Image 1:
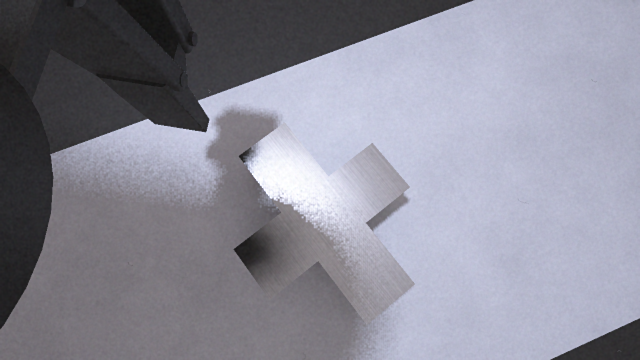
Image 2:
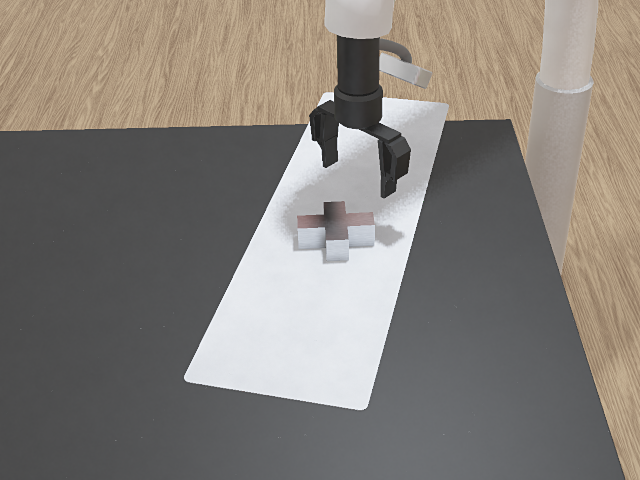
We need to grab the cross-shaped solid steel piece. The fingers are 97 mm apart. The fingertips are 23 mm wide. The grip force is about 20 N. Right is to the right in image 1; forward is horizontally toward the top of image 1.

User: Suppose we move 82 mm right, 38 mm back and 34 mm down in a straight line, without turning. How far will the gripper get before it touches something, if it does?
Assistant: About 58 mm
